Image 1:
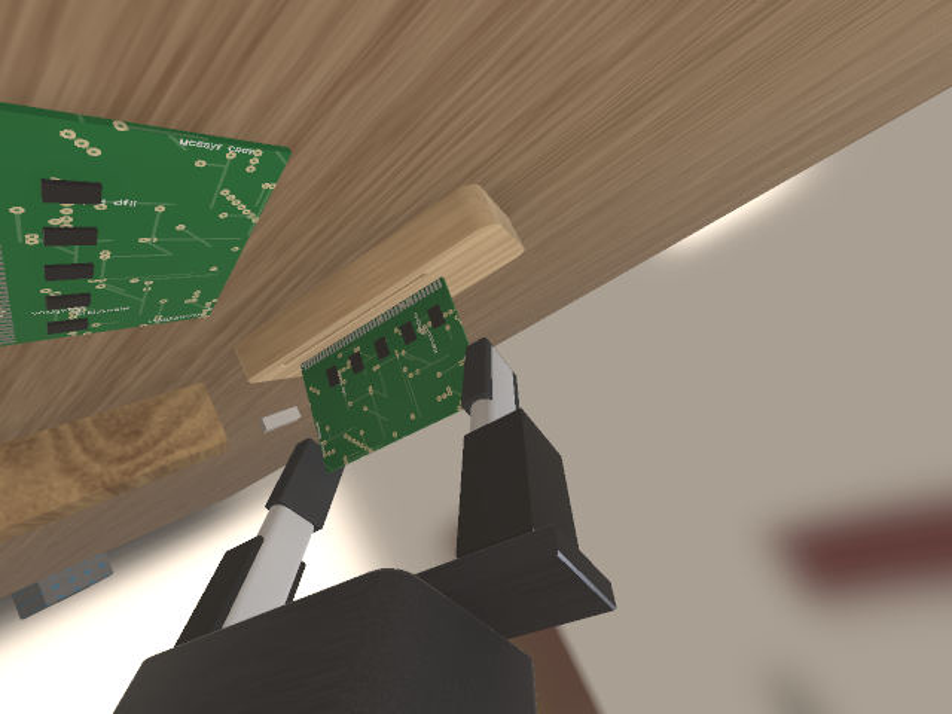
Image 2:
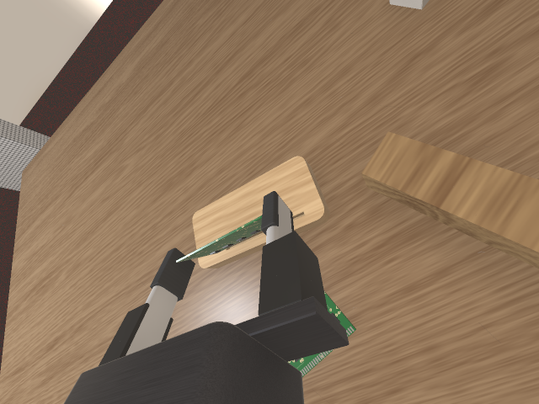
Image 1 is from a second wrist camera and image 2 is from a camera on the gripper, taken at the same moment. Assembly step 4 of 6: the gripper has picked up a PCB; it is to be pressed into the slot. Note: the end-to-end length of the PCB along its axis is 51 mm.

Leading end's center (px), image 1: [366, 324]
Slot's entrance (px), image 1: [349, 323]
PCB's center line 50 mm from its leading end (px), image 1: [400, 435]
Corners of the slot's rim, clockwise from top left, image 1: [281, 365], [422, 274], [426, 275], [286, 365]
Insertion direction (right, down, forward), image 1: [-0.45, -0.89, 0.10]
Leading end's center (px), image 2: [252, 234]
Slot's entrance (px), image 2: [262, 232]
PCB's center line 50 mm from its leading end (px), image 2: [219, 239]
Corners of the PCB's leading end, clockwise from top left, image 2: [218, 250], [290, 214], [291, 216], [219, 252]
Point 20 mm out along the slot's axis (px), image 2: [249, 228]
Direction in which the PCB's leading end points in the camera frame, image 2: [0.38, 0.06, 0.92]
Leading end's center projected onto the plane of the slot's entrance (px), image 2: [255, 235]
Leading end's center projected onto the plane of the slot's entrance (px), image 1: [362, 315]

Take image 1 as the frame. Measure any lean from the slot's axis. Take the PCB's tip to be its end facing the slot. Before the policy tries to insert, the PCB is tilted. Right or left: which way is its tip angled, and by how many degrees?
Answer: Right, 8 degrees

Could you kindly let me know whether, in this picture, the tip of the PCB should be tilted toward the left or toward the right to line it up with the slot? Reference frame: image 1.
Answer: The tip should be tilted toward the left.

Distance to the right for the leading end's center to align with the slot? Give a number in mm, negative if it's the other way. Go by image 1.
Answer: -6.4

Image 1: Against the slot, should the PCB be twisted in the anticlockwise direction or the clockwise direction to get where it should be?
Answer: clockwise

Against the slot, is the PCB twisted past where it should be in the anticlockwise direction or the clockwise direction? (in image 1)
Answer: anticlockwise

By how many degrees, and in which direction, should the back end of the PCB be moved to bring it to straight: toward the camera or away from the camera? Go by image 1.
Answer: 10°, away from the camera

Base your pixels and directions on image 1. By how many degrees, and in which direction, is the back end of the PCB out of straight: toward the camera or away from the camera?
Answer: 10°, toward the camera

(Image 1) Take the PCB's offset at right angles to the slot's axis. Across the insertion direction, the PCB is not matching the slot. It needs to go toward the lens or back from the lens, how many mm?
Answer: Back from the lens, 3.5 mm.

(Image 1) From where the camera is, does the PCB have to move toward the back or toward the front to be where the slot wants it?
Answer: back

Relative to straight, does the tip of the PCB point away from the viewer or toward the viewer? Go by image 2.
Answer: away

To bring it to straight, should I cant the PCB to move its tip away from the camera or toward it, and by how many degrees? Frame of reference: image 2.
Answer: Tip toward the camera, 9°
